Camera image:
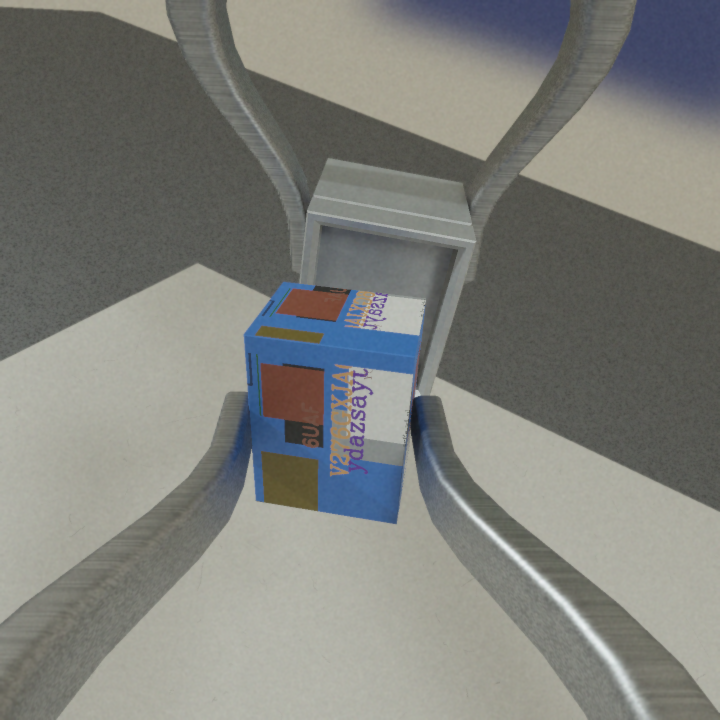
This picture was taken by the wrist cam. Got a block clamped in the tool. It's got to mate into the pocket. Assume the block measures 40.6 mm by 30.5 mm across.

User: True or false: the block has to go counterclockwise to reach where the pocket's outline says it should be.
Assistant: False.
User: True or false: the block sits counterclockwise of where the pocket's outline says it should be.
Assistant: True.
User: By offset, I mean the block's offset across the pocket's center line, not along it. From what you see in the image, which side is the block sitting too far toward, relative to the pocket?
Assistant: The left
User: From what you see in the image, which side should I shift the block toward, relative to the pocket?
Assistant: The right
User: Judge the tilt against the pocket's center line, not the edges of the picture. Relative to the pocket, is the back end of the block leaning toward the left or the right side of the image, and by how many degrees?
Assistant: Toward the left side, 7 degrees
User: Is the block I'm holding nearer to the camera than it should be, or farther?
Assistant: It's farther than it should be.
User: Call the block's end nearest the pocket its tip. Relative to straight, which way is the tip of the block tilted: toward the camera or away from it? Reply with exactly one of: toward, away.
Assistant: away
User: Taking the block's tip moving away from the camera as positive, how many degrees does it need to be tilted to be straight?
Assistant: -4°
